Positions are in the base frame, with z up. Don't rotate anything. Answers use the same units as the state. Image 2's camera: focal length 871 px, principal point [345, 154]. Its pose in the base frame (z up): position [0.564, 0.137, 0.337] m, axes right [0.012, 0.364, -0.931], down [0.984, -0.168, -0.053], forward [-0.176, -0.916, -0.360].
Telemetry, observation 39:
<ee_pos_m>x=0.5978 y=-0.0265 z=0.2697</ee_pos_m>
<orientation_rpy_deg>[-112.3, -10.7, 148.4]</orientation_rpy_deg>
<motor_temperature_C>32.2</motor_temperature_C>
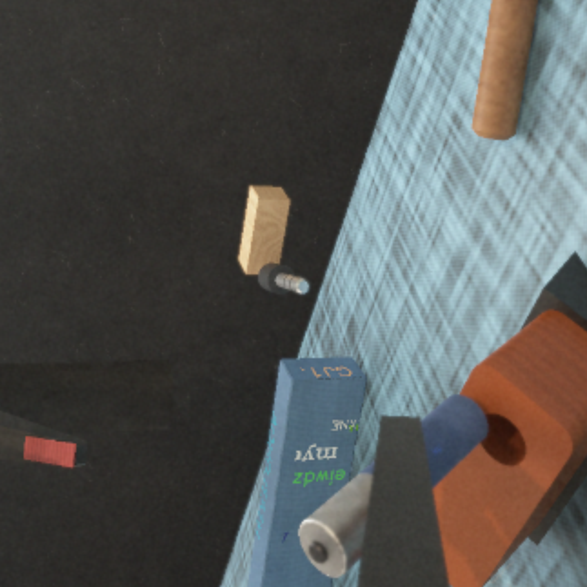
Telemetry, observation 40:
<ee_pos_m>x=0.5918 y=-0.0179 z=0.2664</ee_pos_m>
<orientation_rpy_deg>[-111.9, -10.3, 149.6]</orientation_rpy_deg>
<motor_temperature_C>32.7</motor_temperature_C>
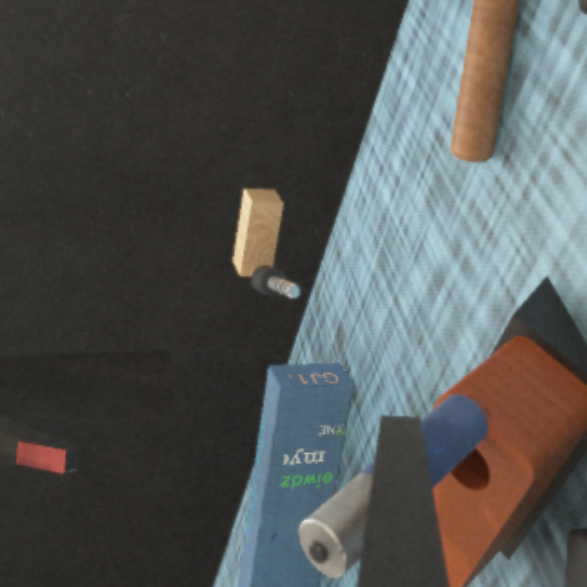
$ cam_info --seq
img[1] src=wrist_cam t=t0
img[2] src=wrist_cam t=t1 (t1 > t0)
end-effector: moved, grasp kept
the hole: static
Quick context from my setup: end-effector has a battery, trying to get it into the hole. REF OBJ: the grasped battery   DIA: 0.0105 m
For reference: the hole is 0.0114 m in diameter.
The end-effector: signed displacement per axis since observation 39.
x=-0.0060 y=0.0086 z=-0.0033
